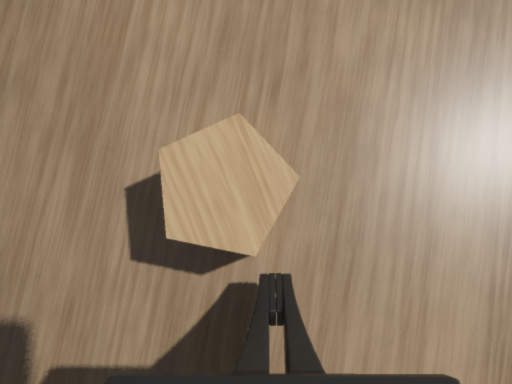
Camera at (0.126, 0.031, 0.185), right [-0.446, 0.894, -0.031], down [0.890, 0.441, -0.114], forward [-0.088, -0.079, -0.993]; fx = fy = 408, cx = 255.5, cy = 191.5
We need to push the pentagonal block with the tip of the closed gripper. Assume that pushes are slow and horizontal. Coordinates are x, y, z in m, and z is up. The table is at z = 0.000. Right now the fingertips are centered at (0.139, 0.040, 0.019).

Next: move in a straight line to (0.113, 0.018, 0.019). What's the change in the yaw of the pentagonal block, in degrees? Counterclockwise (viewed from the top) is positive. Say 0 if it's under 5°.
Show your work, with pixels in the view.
The push goes from (275, 280) to (255, 195).
In the view, it goes mostly up.
The center of mass is at (228, 192).
The push's line passes right of the center of mass.
Pushing up, right of the center of mass, turns it counterclockwise.
Answer: 14

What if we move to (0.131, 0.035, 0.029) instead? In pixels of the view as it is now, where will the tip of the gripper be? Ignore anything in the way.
(272, 257)

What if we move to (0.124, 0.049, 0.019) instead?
(311, 254)
